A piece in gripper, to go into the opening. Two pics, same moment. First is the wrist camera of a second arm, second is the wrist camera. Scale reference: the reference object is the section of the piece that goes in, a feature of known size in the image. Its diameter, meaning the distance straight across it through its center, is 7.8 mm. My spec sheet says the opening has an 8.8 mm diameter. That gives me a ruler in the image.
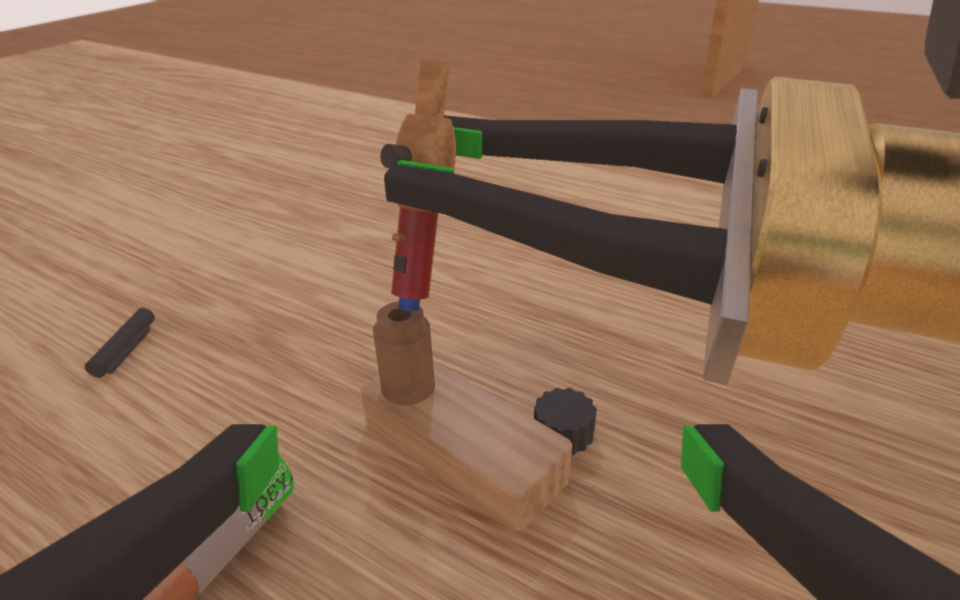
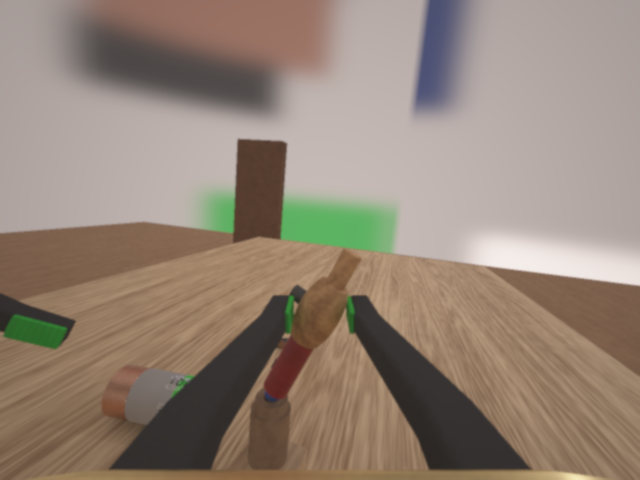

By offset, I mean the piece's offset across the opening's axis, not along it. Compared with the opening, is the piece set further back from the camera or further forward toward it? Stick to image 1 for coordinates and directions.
Further forward
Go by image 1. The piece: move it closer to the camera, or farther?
Farther
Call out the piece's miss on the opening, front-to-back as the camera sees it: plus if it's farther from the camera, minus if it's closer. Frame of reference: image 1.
-1.7 mm
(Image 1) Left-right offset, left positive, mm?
-3.4 mm
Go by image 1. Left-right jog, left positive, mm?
3.4 mm
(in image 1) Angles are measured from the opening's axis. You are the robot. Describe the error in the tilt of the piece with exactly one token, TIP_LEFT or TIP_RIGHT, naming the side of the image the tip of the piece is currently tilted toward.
TIP_LEFT
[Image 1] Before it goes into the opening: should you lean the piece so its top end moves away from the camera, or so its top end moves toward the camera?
toward
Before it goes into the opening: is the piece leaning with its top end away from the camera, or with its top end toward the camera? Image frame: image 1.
away
